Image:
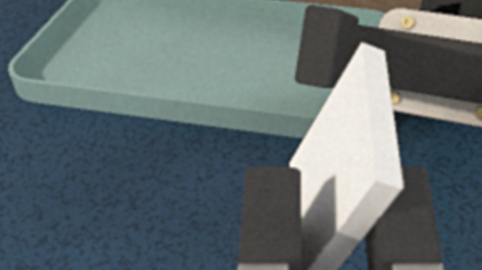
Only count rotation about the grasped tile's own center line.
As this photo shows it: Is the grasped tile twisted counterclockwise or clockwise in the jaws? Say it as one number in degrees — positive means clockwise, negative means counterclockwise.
24
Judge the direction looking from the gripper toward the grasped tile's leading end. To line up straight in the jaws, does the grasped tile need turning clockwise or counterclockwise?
counterclockwise
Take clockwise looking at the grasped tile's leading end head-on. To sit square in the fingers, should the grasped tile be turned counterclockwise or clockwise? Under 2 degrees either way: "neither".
clockwise
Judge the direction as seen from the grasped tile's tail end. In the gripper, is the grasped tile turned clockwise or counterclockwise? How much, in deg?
24 degrees clockwise
